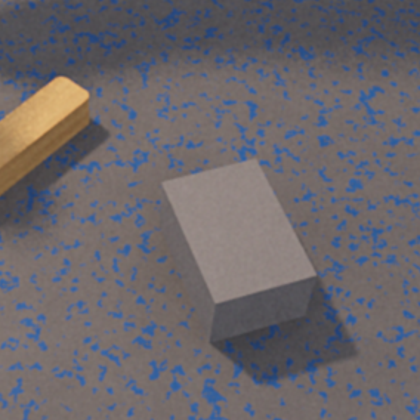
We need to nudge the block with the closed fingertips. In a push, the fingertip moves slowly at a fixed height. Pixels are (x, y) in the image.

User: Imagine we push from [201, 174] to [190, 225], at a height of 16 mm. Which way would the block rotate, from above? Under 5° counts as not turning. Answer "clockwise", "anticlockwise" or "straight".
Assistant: anticlockwise
